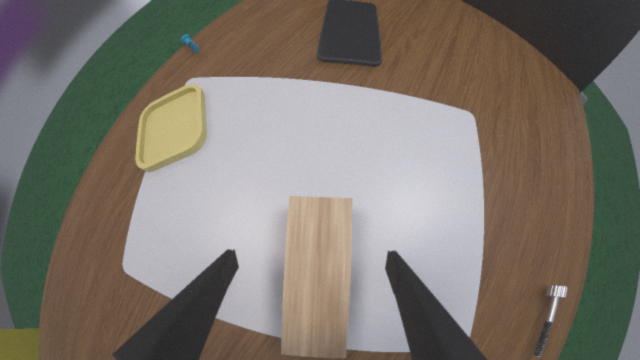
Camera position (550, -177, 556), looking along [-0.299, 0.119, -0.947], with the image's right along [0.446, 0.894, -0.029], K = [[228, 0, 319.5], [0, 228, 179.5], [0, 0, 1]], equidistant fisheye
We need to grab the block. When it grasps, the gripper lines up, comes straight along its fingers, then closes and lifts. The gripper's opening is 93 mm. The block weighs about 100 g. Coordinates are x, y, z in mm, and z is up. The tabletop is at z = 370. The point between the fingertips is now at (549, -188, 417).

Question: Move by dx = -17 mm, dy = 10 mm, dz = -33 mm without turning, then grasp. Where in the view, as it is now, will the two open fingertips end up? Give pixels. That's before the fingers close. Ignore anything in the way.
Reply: (255, 233) and (375, 233)

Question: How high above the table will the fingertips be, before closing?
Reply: 13 mm

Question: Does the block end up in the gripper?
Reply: Yes.
